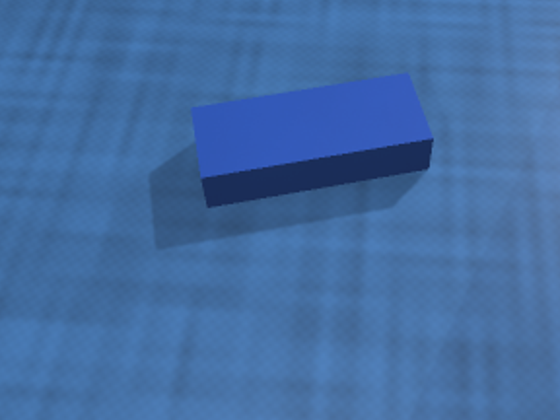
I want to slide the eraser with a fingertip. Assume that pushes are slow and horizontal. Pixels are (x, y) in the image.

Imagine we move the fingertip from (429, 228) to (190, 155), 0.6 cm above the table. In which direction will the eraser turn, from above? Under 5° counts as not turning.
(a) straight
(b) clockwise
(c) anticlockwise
b
